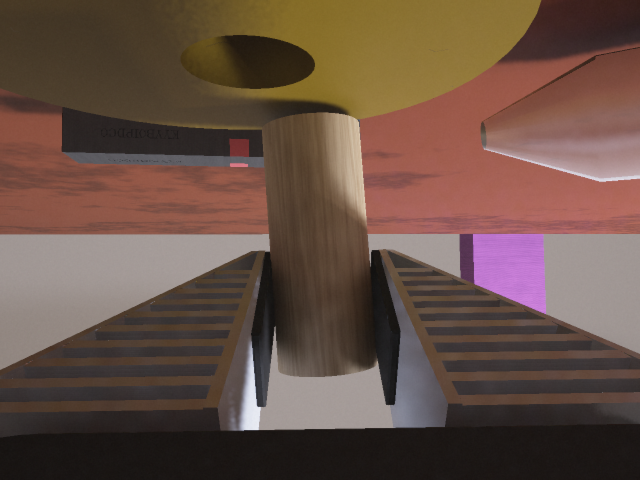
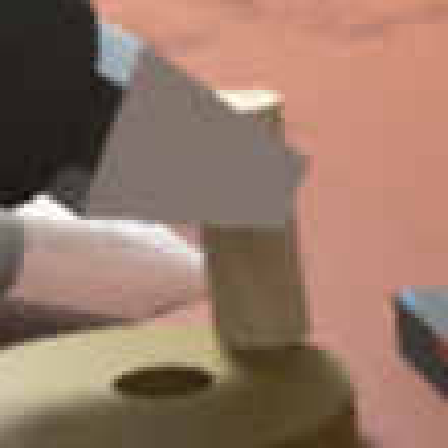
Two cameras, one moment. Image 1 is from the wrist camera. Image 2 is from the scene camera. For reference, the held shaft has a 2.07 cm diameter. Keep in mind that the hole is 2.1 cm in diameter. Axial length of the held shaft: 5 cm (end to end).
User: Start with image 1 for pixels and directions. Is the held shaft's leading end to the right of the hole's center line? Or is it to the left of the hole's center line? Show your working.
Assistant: Tip at (310, 127), hole at (249, 65)
Gap along the axis ≈ 2.5 mm
Pushed straight in, it lands at (310, 116)
Its miss has a component of 59.5 px to the right
Scale that way ≈ 5.39 px/mm
Offset = 59.5 / 5.39 = 11.0 mm
=> right

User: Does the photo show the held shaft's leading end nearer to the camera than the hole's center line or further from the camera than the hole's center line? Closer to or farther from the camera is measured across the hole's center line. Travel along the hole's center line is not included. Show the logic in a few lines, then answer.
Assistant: Image 1: tip at (310, 127), hole at (249, 65)
Image 2: tip at (262, 334), hole at (163, 381)
Let g be the gap along the axis, d the offset away from image 1's camera, and s the offset to the right in image 1
s ≈ 11.0 mm
In image 1 it looks 12.0 mm out along the axis: 0.93 g + 0.38 d - 0.03 s = 12.0
In image 2 it looks 22.1 mm across the axis (right is positive): 0.95 d - 0.3 s = 22.1
Solving: g = 2.3 mm, d = 26.7 mm
=> further

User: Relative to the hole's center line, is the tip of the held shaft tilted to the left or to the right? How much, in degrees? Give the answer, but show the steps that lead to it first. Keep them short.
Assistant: Tip at (310, 127)
50 mm back along its center line: (327, 364)
If it were straight, that would be at (313, 365)
The difference has a component of 14.7 px to the right
At about 4.8 px/mm, that's 14.7 / 4.8 = 3.1 mm
Its back end leans asin(3.1 / 50) = 4° that way, so its tip points to the left
=> 4 degrees left
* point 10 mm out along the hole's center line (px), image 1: (249, 127)
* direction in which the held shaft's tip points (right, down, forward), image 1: [-0.07, -1.00, 0.05]
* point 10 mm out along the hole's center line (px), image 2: (157, 335)
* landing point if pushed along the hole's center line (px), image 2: (264, 345)

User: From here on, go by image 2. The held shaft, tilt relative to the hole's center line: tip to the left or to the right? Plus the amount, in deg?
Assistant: 1 degree right

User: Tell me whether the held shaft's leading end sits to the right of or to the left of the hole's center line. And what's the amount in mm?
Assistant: 21.8 mm right

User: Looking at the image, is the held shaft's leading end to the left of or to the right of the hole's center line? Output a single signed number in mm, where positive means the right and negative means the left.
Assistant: +21.8
